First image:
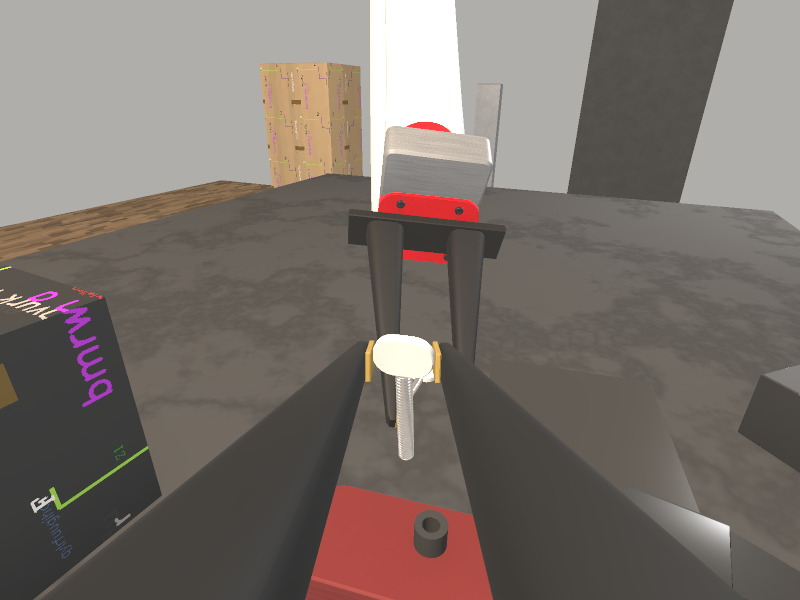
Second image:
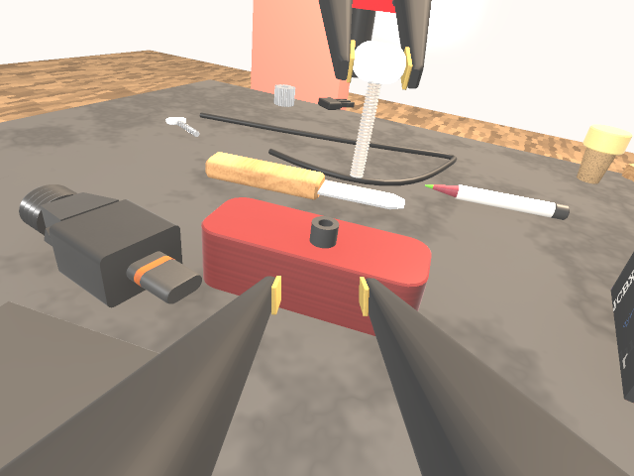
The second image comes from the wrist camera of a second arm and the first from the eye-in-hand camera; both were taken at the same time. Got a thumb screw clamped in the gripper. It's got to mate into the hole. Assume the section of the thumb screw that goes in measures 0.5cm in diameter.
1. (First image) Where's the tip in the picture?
[406, 454]
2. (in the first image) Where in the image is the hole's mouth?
[431, 524]
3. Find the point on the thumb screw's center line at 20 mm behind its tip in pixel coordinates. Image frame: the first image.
[404, 406]
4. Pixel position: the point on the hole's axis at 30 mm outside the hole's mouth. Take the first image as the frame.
[435, 453]
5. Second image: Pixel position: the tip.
[356, 176]
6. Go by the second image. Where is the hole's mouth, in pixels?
[325, 222]
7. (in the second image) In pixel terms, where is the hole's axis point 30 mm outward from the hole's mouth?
[335, 151]
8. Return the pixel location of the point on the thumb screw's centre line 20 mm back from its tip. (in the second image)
[367, 120]
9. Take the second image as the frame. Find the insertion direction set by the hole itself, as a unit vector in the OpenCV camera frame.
[-0.11, 0.85, 0.51]
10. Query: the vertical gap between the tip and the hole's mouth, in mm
24
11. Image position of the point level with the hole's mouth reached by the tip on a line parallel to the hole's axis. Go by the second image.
[346, 232]
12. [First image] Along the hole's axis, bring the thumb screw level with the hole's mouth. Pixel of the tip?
[405, 508]
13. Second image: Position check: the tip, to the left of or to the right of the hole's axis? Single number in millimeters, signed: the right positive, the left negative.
9
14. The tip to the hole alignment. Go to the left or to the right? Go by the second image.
left
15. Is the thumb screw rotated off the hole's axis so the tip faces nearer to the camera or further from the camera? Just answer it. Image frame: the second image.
nearer
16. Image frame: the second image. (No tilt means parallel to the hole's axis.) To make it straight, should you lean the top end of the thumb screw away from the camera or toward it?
toward
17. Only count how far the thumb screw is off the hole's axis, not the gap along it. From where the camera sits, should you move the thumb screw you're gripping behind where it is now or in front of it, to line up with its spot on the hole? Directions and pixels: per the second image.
Behind
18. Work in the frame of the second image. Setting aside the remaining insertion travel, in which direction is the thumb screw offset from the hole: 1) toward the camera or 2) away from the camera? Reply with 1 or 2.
1
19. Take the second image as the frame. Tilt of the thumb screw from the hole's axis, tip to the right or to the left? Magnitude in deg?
2 degrees left
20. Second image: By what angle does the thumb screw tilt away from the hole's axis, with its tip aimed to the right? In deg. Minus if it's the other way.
-2
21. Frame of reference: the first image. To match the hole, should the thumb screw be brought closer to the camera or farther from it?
Closer
